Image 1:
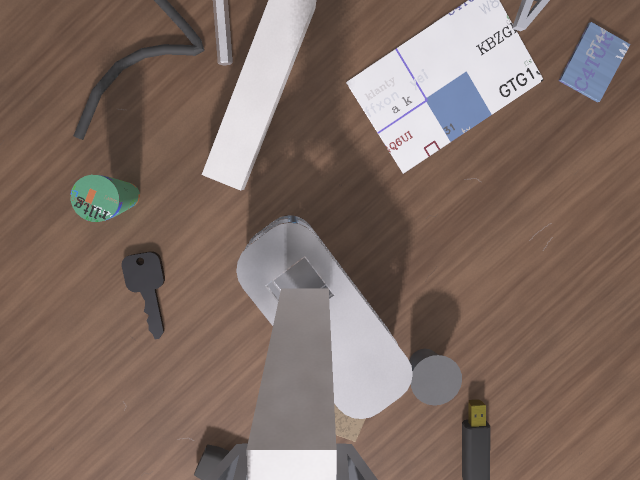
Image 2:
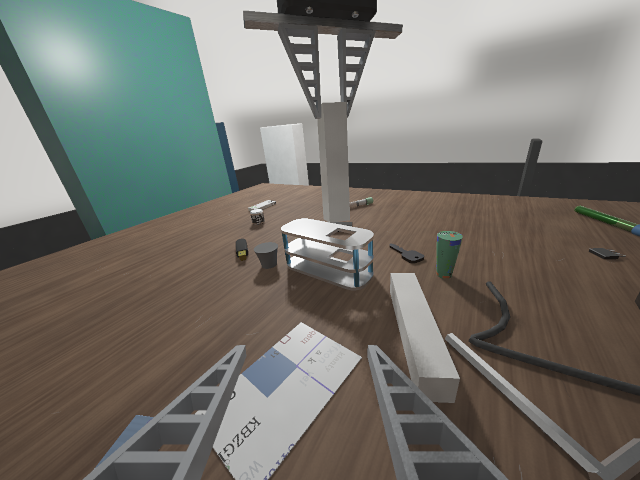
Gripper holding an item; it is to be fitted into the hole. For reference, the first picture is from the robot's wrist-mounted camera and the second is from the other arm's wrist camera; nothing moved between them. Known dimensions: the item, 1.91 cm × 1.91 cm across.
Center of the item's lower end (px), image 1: [305, 310]
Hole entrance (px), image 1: [299, 290]
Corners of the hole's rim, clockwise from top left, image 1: [266, 286], [304, 257], [333, 294], [295, 322]
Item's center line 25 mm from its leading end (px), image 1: [303, 339]
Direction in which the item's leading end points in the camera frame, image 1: [0.00, -0.26, 0.96]
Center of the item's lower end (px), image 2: [336, 219]
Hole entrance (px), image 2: [341, 233]
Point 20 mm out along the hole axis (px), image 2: [339, 213]
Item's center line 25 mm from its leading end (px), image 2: [335, 192]
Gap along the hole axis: 12.3 mm
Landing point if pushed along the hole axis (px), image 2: [337, 231]
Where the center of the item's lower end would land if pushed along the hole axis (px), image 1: [304, 303]

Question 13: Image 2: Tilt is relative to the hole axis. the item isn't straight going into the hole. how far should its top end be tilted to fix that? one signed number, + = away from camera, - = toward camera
-9°

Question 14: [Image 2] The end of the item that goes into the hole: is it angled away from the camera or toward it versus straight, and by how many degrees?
Toward the camera, 9°

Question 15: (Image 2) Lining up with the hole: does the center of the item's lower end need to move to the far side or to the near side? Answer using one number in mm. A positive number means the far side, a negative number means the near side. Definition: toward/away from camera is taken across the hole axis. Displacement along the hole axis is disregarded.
-4.7

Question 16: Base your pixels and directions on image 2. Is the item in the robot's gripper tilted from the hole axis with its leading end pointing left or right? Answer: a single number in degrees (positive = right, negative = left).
-1

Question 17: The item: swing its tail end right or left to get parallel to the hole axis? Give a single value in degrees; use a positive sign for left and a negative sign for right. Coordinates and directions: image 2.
+1

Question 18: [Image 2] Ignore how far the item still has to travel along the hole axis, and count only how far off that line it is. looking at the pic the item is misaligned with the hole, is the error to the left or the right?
to the left
